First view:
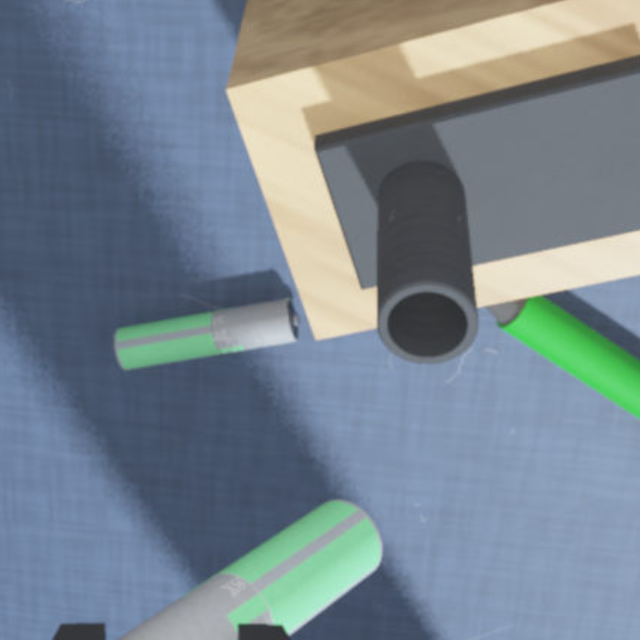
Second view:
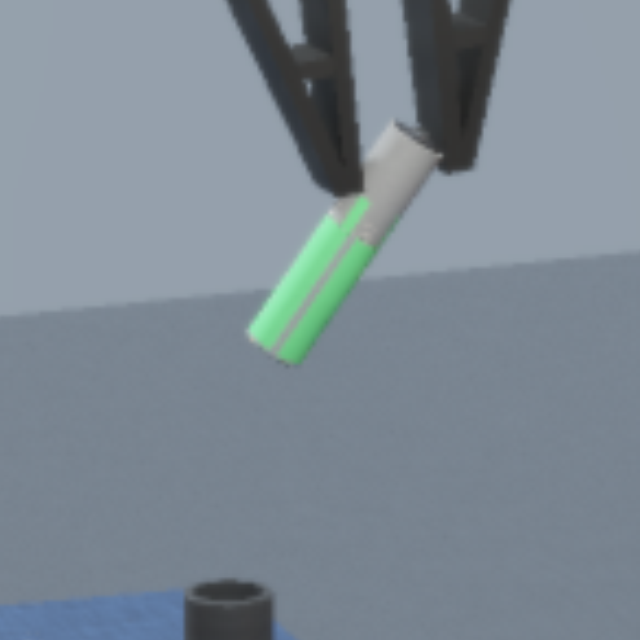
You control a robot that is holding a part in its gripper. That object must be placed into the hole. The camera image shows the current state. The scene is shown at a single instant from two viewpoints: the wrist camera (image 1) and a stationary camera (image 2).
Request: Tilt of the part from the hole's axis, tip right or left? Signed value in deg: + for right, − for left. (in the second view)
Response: -34

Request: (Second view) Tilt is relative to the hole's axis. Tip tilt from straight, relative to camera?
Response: 3° away from the camera.

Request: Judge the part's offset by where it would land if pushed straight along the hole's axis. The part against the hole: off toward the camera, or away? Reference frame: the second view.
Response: away
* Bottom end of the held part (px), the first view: [348, 537]
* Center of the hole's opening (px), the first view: [427, 325]
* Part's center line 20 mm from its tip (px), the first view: [260, 599]
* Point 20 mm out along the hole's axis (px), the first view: [431, 406]
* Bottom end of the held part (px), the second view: [272, 350]
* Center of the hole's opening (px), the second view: [228, 591]
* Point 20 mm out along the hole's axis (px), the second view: [227, 476]
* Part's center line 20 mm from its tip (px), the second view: [337, 254]
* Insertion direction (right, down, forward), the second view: [0.03, 0.98, 0.21]
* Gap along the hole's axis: 39 mm
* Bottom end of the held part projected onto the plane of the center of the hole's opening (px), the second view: [273, 574]
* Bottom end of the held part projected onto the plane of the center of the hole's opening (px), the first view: [354, 359]
